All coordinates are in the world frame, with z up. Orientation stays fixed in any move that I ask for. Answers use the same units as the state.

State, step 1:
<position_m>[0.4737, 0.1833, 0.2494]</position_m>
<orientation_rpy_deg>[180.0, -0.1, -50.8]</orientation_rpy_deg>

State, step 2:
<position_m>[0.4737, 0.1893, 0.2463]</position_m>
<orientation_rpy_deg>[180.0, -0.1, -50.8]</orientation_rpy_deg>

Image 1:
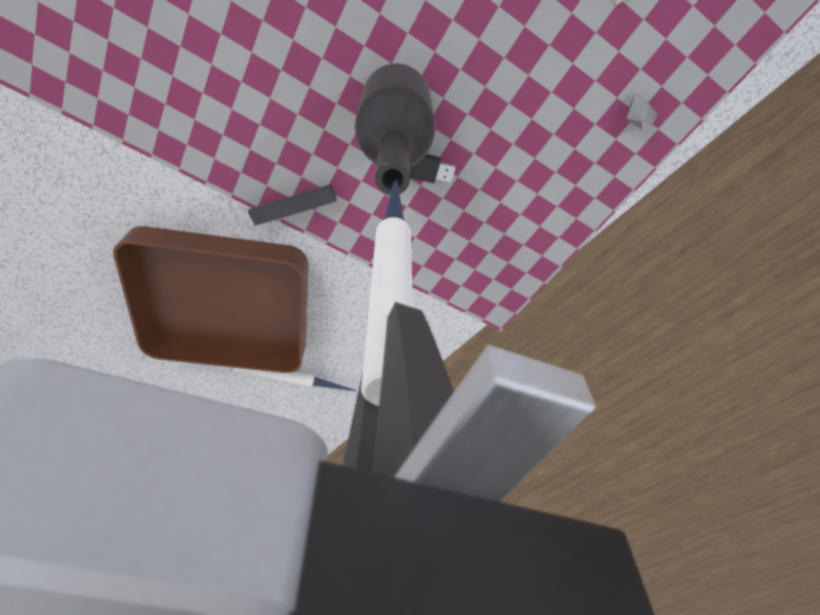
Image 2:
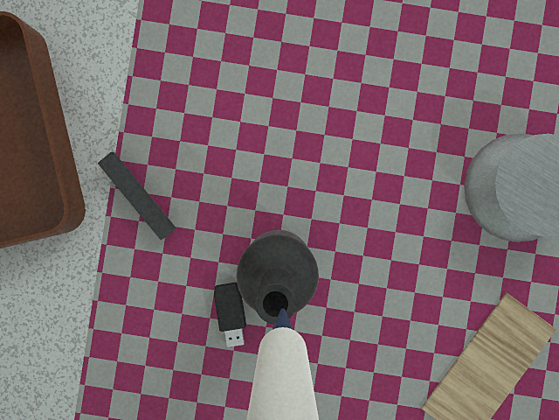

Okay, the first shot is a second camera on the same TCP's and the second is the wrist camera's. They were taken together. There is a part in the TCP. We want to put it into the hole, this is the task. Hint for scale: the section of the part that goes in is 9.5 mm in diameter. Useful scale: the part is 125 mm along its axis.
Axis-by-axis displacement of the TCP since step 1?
[0.0000, 0.0060, -0.0031]
